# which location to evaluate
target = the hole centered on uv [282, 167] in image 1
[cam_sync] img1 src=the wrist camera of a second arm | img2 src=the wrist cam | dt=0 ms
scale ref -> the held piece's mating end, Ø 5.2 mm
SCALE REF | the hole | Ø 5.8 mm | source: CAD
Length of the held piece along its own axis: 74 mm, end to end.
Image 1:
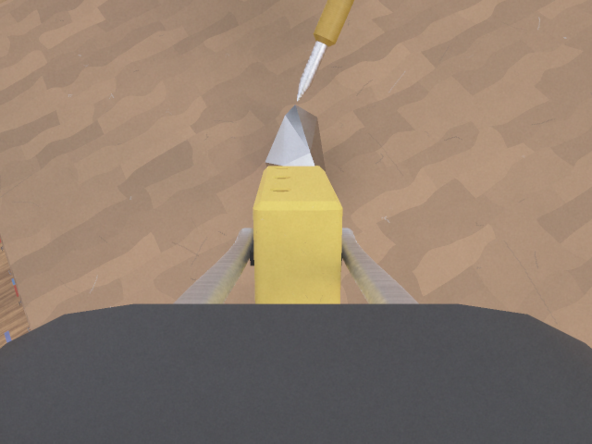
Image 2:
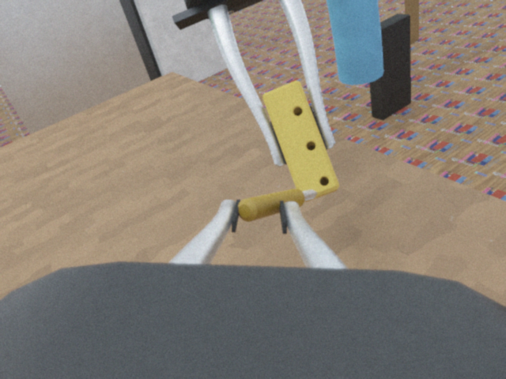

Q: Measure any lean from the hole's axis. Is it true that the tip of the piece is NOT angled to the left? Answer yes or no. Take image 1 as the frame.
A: no
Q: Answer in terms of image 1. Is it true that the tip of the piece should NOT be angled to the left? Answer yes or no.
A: yes
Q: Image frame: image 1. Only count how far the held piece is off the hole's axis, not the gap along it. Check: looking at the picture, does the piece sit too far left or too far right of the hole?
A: Too far right
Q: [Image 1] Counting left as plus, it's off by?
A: -6.4 mm
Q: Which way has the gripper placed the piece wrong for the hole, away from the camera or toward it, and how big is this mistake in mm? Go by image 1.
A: Away from the camera, 6.3 mm.
